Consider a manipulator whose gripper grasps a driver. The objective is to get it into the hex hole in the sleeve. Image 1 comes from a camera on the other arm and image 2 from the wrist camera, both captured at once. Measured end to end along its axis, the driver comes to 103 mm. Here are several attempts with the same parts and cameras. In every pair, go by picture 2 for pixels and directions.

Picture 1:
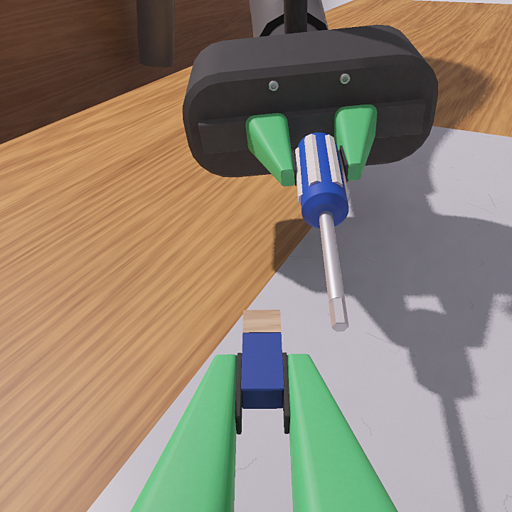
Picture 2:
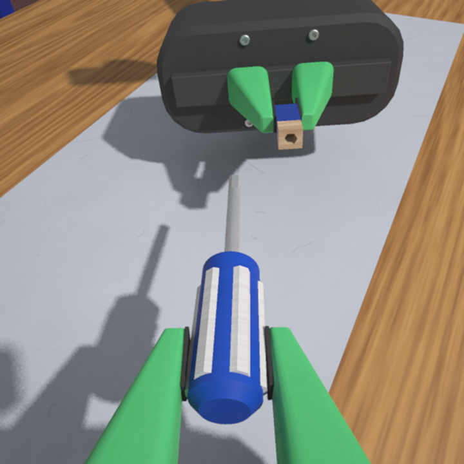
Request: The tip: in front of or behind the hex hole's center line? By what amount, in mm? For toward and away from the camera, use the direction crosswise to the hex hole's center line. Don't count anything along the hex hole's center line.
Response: 12 mm behind
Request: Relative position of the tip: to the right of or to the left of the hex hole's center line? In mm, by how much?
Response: 25 mm left
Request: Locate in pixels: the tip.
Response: (235, 179)
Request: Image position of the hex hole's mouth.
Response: (290, 139)
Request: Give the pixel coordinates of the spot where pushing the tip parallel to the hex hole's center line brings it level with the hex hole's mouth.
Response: (235, 169)

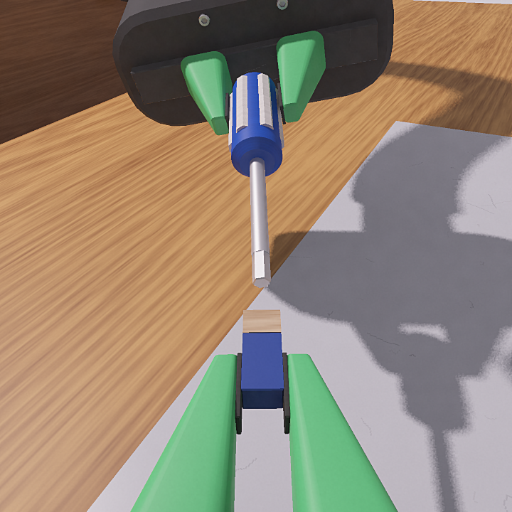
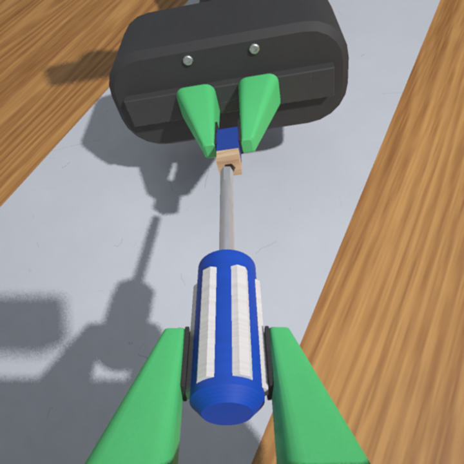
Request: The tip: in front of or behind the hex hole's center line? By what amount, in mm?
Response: 6 mm in front
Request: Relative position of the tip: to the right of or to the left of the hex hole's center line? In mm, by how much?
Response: 1 mm left
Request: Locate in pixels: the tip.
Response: (226, 170)
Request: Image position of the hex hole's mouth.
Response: (229, 168)
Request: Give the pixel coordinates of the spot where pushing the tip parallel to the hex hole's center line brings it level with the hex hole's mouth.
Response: (226, 157)

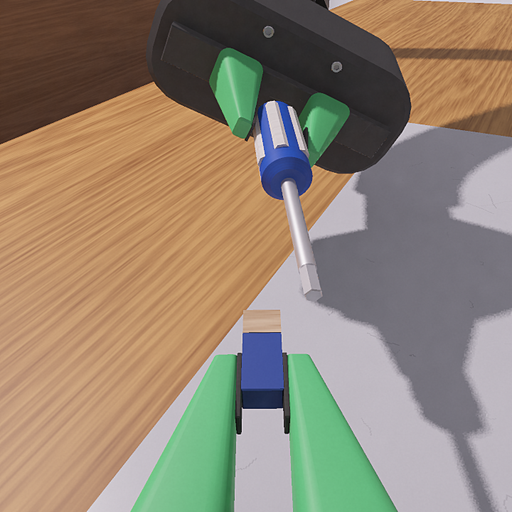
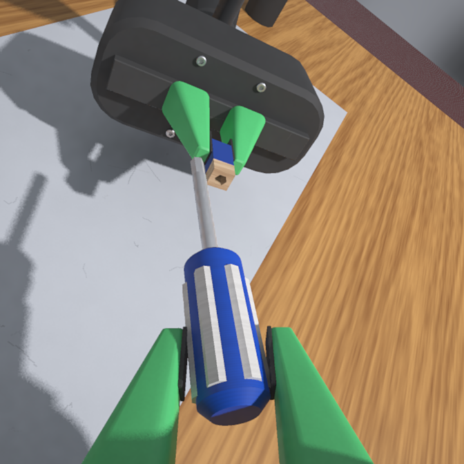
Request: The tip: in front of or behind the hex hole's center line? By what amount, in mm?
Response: 12 mm in front
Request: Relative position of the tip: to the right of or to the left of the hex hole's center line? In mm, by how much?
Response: 10 mm left
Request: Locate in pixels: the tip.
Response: (196, 161)
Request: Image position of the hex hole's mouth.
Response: (220, 180)
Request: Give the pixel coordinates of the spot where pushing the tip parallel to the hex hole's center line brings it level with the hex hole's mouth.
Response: (196, 157)

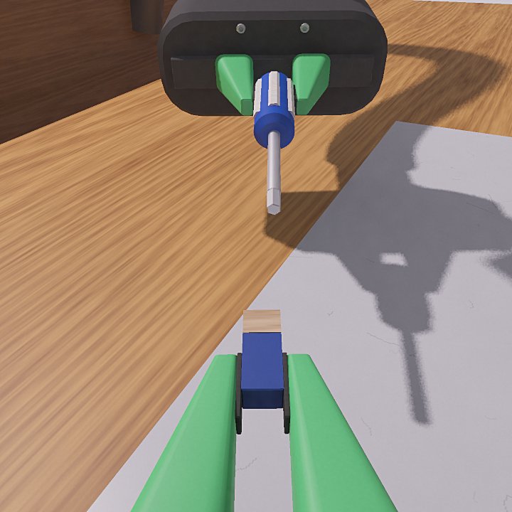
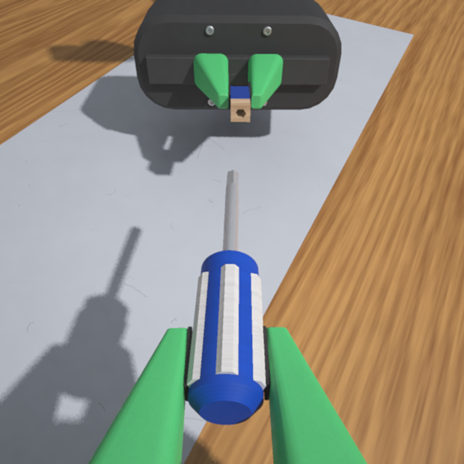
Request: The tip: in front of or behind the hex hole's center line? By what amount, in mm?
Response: 2 mm behind
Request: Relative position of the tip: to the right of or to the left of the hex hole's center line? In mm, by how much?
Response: 5 mm left
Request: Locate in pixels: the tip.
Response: (232, 174)
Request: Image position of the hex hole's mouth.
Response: (240, 113)
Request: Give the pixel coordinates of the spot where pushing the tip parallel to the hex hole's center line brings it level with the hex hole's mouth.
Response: (231, 117)
